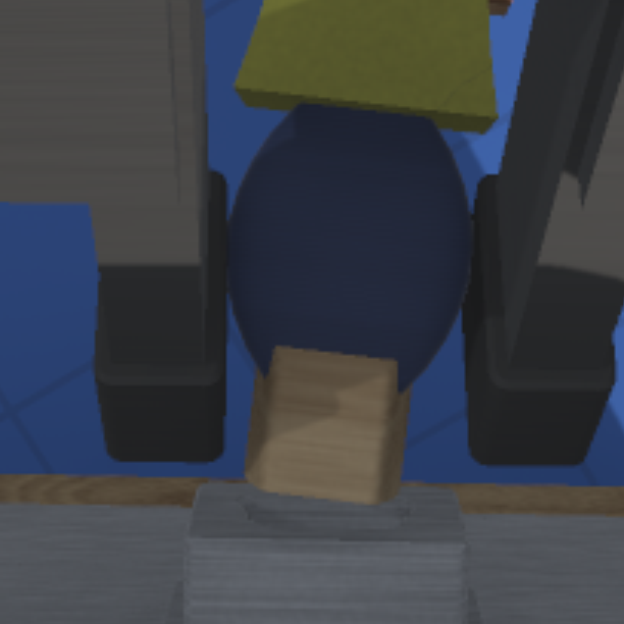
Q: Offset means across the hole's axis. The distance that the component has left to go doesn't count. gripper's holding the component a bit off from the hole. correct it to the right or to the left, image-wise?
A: to the right
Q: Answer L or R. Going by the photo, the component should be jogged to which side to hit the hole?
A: R
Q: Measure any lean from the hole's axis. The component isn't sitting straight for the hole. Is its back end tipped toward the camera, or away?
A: Away
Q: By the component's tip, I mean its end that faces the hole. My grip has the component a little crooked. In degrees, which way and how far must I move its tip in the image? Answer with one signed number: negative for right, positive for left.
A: -6°
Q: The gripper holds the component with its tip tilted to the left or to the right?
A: The tip is tilted to the left.
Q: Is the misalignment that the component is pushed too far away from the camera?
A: No
